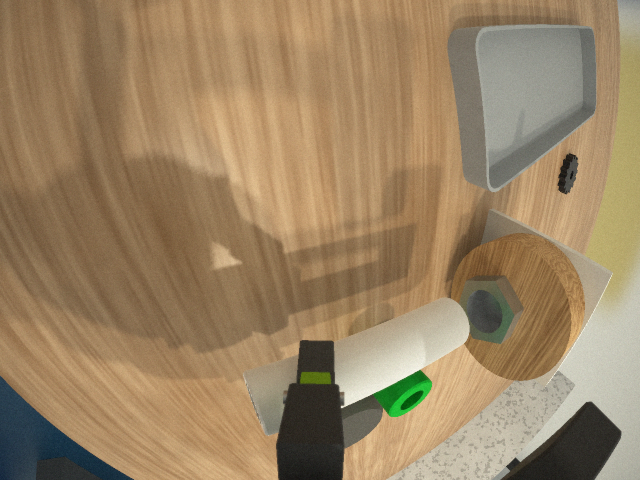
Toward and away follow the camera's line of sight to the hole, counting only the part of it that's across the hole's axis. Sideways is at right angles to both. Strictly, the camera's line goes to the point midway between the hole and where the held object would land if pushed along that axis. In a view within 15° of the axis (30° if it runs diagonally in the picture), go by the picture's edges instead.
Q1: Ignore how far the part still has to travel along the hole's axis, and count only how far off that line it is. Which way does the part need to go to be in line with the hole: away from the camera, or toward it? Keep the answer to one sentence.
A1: It needs to go away from the camera.
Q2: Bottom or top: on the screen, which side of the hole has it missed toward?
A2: top
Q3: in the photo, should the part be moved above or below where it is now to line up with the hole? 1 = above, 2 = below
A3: 2
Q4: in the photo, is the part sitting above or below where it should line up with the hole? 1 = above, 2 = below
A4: 1
